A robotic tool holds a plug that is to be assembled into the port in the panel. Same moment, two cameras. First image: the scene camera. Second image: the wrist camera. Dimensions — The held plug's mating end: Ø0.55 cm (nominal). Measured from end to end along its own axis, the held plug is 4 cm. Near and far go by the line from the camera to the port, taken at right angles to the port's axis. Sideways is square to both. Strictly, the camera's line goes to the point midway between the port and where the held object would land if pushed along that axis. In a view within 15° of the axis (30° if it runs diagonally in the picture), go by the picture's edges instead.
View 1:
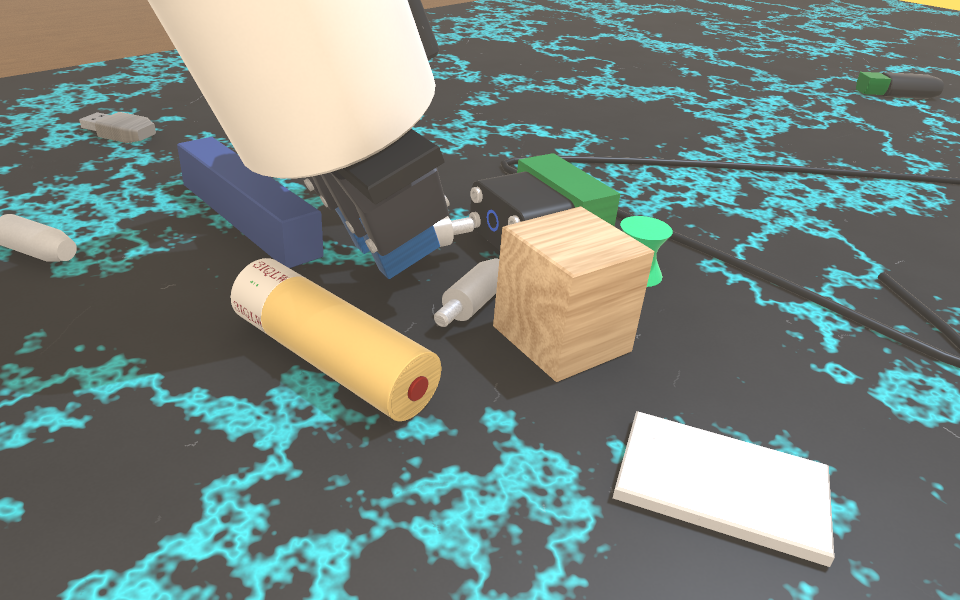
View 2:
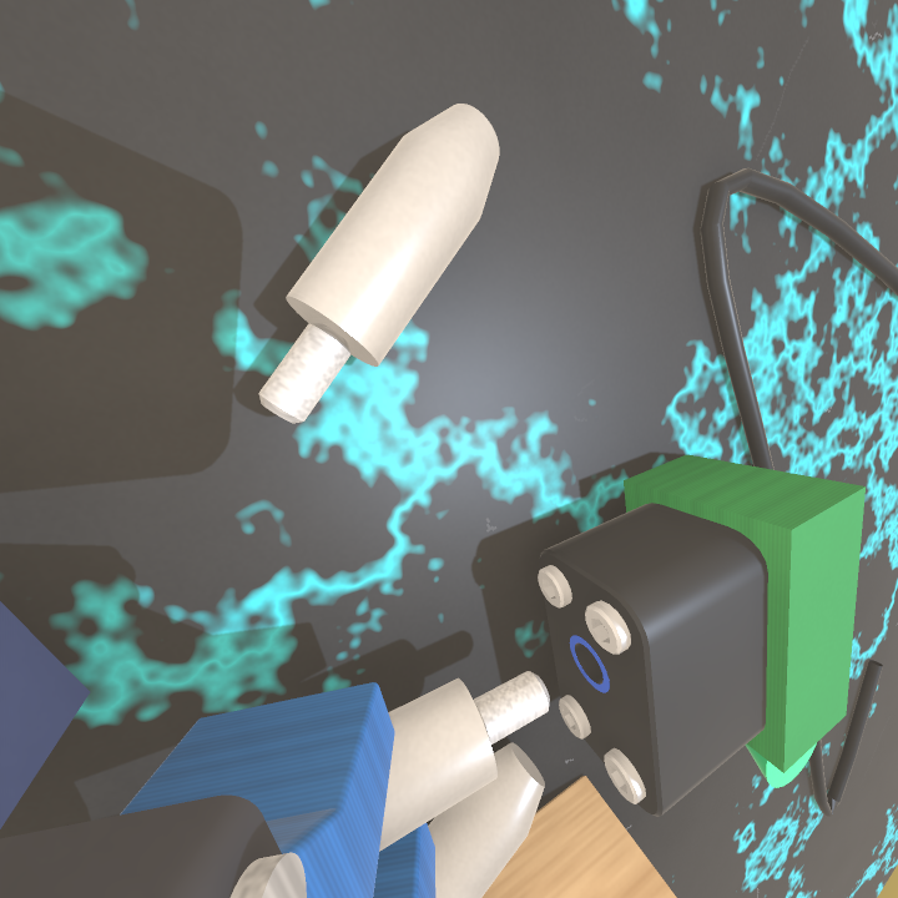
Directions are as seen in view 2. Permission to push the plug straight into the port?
Yes. It's lined up and straight, so guide it straight in.
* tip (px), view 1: (472,224)
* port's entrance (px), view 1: (492,220)
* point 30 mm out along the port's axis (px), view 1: (423,235)
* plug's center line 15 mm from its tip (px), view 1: (436,231)
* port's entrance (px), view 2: (588,663)
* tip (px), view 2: (541,688)
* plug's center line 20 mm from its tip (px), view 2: (412,759)
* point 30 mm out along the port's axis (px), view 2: (406,772)
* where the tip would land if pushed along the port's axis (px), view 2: (588,660)
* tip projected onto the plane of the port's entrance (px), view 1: (491,219)
